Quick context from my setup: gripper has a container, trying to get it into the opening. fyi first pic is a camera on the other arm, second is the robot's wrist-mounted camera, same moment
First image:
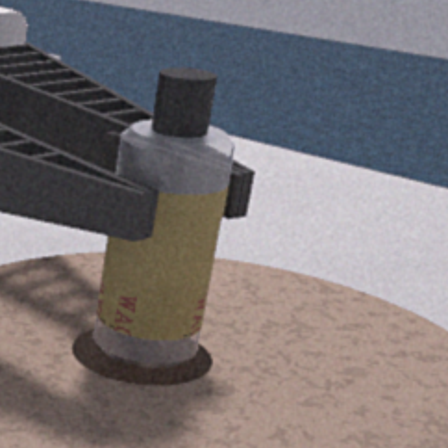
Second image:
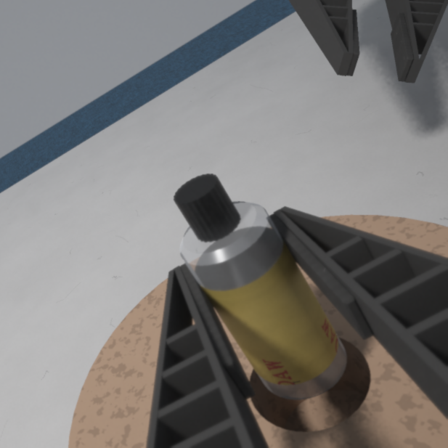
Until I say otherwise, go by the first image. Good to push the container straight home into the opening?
Yes. It's lined up and straight, so guide it straight in.
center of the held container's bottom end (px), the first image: (143, 348)
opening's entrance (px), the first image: (141, 353)
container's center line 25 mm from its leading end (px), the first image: (160, 246)
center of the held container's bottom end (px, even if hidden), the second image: (304, 367)
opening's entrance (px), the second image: (306, 378)
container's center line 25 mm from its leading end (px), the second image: (264, 301)
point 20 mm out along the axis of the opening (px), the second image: (276, 325)
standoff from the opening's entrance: 0.21 cm
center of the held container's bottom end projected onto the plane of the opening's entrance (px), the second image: (307, 372)
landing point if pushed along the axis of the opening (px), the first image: (142, 357)

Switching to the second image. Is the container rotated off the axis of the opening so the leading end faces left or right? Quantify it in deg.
2° right

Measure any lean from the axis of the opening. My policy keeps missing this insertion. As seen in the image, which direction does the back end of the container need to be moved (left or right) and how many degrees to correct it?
Right, 2 degrees
